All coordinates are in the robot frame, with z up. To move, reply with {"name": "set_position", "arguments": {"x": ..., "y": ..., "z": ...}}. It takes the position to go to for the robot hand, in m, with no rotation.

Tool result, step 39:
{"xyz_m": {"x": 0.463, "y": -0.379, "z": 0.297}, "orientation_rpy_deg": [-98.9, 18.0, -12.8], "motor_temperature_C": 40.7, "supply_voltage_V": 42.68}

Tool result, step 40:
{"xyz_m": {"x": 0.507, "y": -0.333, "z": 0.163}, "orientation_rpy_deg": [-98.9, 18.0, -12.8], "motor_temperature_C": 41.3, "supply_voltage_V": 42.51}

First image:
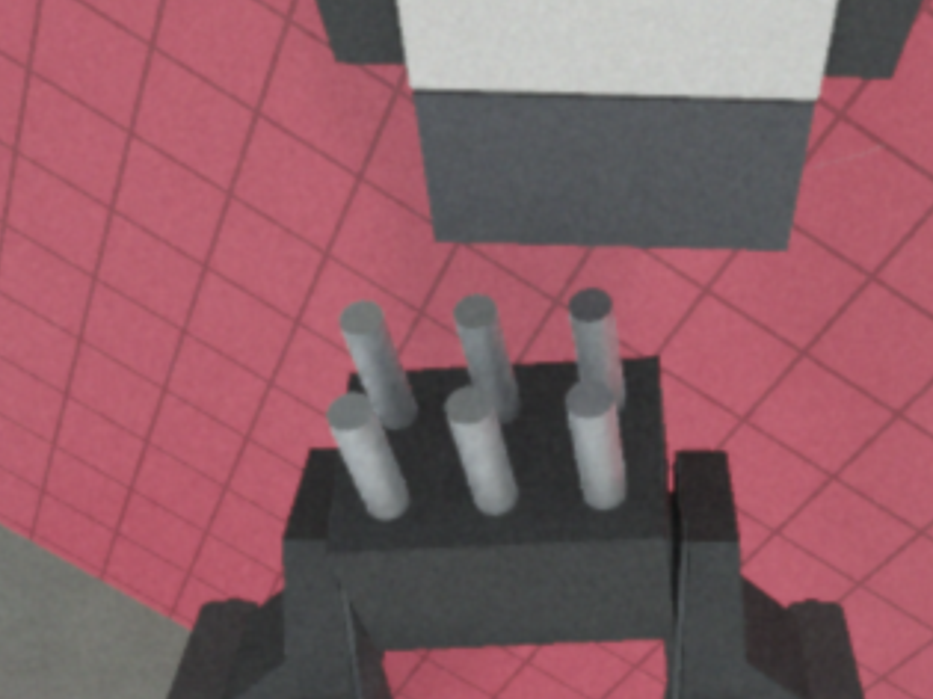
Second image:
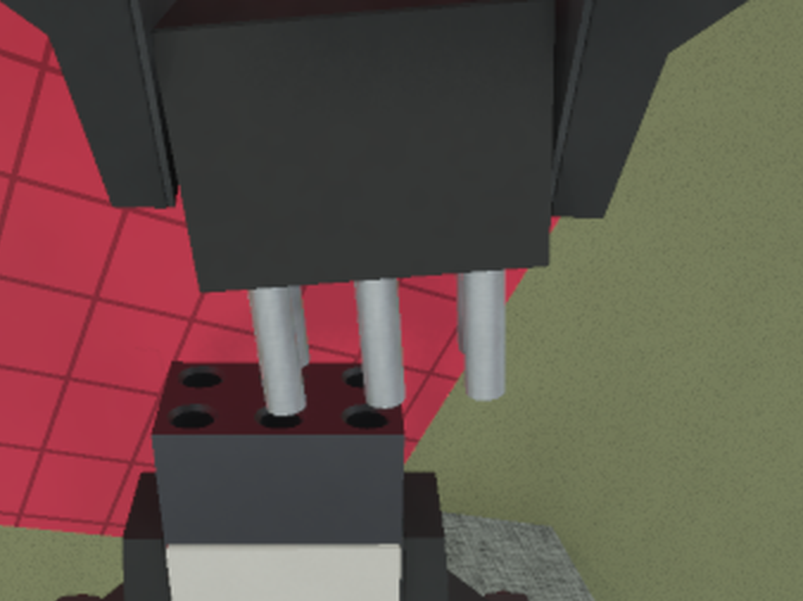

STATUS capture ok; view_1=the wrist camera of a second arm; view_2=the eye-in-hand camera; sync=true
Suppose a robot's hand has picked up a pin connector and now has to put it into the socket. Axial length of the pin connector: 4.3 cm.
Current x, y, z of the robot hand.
{"x": 0.507, "y": -0.333, "z": 0.163}
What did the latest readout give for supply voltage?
42.51 V
